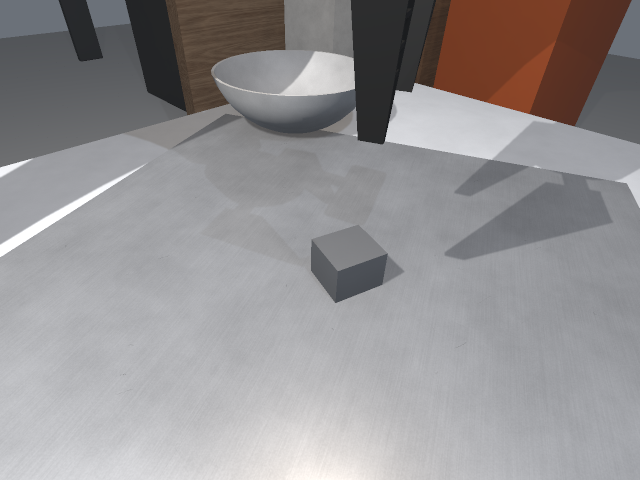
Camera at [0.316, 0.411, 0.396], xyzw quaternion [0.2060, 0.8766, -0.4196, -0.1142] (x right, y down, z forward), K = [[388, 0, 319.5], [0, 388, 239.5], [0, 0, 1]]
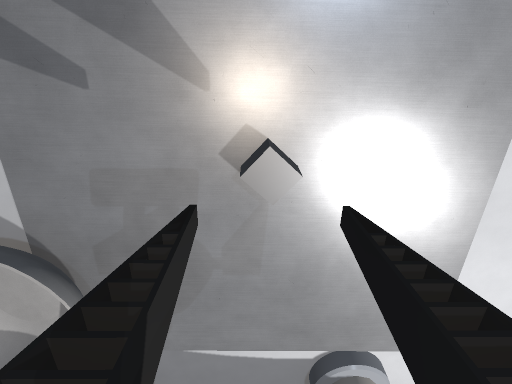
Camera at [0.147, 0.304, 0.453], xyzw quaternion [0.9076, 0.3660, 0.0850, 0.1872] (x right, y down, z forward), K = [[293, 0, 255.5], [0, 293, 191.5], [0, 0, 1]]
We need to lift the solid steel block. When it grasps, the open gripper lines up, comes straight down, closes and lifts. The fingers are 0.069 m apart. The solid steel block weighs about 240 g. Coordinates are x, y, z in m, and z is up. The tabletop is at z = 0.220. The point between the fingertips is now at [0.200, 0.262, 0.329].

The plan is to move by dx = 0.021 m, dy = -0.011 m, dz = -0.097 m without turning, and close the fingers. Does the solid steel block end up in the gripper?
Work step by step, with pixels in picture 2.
Open fingertips: [228, 182] and [313, 183]
Their height above the table: 0.012 m
Way in: clear.
The fingers overlap it by 0.014 m from their tips.
They meet a corner or a slope.
That's too steep for friction to hold.
Answer: No.

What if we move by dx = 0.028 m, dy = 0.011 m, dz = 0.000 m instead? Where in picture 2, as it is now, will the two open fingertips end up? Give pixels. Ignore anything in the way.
[256, 234] and [394, 235]

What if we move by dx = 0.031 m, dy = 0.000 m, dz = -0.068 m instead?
[246, 196] and [341, 197]

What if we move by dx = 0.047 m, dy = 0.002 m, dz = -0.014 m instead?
[268, 250] and [389, 251]

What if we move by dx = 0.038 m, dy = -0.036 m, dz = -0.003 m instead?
[210, 295] and [333, 296]

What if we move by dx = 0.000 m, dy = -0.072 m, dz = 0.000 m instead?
[113, 299] and [240, 299]

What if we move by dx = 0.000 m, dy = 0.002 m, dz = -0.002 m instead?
[200, 210] and [342, 211]

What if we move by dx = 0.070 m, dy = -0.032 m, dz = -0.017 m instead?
[255, 302] and [364, 302]

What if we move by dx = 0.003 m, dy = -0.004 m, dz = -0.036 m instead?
[206, 193] and [321, 194]
